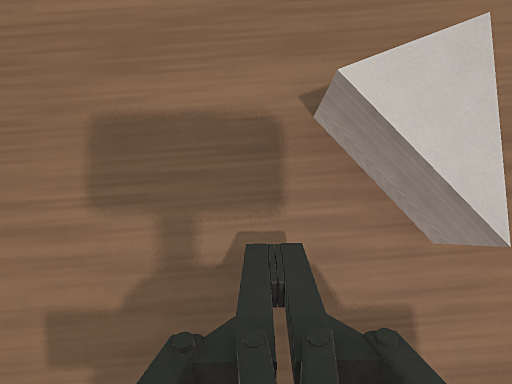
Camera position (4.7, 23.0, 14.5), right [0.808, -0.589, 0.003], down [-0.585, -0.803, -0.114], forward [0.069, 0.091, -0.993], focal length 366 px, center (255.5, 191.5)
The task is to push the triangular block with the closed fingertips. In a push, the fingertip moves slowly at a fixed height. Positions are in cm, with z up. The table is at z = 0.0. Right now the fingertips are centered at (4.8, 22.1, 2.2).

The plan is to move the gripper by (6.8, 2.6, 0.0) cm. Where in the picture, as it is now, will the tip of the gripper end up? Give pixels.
(386, 79)

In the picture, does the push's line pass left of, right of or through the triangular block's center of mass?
Left of it

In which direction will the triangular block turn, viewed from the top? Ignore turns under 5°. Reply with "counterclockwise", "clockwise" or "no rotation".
clockwise
